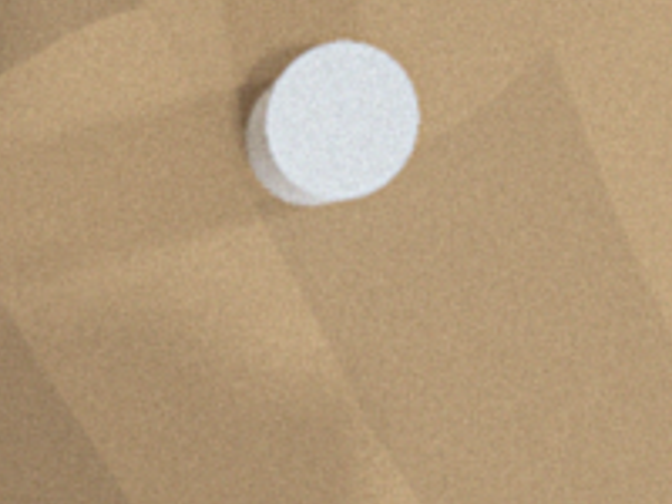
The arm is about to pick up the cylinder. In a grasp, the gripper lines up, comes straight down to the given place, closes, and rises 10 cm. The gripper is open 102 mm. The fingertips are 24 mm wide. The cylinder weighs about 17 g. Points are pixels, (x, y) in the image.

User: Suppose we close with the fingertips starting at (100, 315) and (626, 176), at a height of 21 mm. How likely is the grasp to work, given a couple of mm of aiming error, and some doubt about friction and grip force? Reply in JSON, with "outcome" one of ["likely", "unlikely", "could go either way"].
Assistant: {"outcome": "unlikely"}
